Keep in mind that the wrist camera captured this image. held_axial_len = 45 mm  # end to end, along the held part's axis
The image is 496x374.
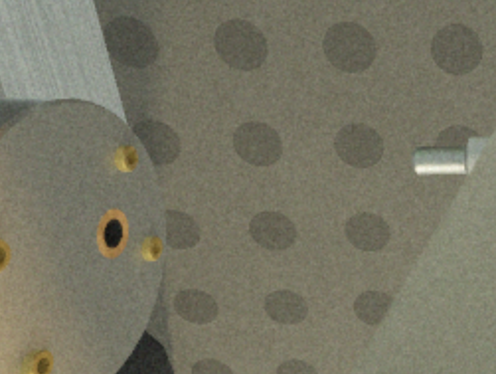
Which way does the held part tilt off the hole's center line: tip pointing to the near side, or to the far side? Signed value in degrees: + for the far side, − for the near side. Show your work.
If it were straight, the held part would be seen about 80° from end-on
It's seen about 79° from end-on
Its tail end leans 80 - 79 = 1° to the near side, so its tip points to the far side
=> +1

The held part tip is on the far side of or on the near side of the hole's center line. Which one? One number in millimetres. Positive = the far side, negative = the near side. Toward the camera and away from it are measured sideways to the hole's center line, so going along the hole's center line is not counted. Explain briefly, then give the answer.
Tip at (413, 160), hole at (113, 233)
Gap along the axis ≈ 64.1 mm
Pushed straight in, it lands at (80, 159)
Its miss has a component of 36.1 px to the near side
Scale that way ≈ 3.33 px/mm
Offset = 36.1 / 3.33 = 10.8 mm
=> -10.8

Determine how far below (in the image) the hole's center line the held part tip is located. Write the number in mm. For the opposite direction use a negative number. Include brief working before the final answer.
Tip at (413, 160), hole at (113, 233)
Gap along the axis ≈ 64.1 mm
Pushed straight in, it lands at (80, 159)
Its miss has a component of 73.9 px toward the top of the picture
Scale that way ≈ 4.99 px/mm
Offset = 73.9 / 4.99 = 14.8 mm
=> -14.8

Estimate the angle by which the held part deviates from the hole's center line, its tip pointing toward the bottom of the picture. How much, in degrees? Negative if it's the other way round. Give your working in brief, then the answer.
Tip at (413, 160)
10 mm back along its center line: (464, 159)
If it were straight, that would be at (464, 161)
The difference has a component of 1.3 px toward the top of the picture
At about 5.1 px/mm, that's 1.3 / 5.1 = 0.3 mm
Its tail end leans asin(0.3 / 10) = 2° that way, so its tip points toward the bottom of the picture
=> +2

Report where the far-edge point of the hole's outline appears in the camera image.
(122, 232)

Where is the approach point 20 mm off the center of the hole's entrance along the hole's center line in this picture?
(210, 233)
